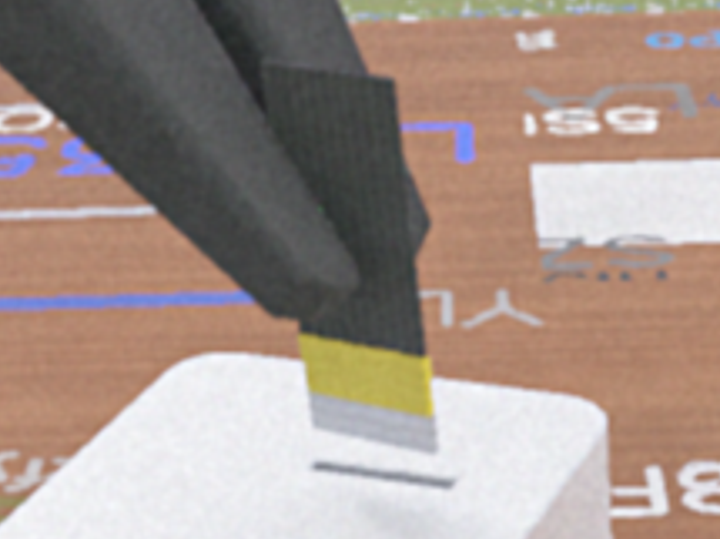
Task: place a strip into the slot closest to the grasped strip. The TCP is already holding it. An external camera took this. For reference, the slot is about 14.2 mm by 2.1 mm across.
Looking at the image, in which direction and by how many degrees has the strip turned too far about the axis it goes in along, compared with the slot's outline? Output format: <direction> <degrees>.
clockwise 8

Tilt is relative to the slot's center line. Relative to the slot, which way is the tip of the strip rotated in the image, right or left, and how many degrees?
Right, 3 degrees

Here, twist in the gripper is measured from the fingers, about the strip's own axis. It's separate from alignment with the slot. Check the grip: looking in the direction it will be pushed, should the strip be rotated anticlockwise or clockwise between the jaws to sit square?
It should be rotated clockwise between the jaws.

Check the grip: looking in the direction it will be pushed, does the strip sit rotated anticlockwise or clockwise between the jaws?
It sits rotated anticlockwise between the jaws.

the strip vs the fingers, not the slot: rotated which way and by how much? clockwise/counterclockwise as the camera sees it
counterclockwise, 15°

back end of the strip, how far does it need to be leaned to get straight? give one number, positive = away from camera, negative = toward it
+4°
